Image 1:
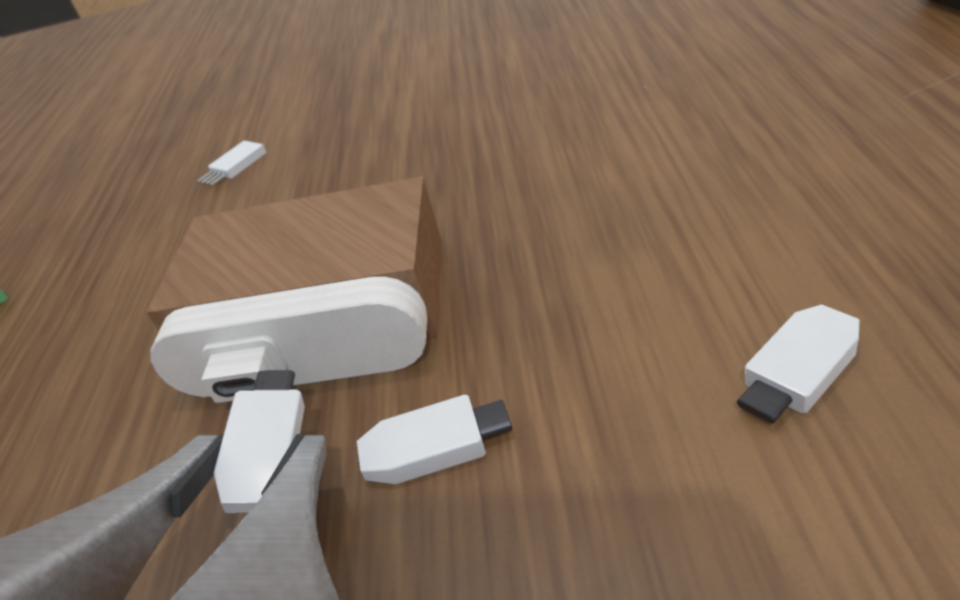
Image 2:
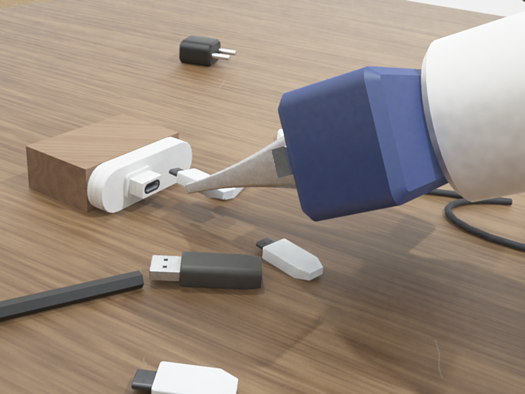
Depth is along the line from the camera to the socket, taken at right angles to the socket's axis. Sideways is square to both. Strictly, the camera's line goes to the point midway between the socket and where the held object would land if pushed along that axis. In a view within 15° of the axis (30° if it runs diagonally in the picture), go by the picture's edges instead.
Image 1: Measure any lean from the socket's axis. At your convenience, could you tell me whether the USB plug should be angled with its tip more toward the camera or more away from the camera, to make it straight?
Away

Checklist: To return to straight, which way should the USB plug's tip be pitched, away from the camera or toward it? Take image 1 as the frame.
The tip should be pitched 3° away from the camera.

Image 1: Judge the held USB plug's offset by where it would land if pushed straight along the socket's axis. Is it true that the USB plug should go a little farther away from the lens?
Yes

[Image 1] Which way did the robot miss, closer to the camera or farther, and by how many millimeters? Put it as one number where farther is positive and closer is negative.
-11.3 mm

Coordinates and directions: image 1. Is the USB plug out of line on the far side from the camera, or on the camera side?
On the camera side, 11.3 mm.

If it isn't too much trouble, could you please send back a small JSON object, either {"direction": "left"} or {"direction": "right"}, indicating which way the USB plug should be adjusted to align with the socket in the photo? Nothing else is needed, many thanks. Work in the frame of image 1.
{"direction": "left"}

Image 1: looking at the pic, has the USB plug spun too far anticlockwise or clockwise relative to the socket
clockwise

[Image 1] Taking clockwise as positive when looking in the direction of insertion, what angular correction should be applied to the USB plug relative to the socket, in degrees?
-11°

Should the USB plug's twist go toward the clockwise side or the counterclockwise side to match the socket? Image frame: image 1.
counterclockwise

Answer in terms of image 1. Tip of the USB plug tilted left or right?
Left

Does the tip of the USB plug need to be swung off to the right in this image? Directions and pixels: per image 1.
Yes.
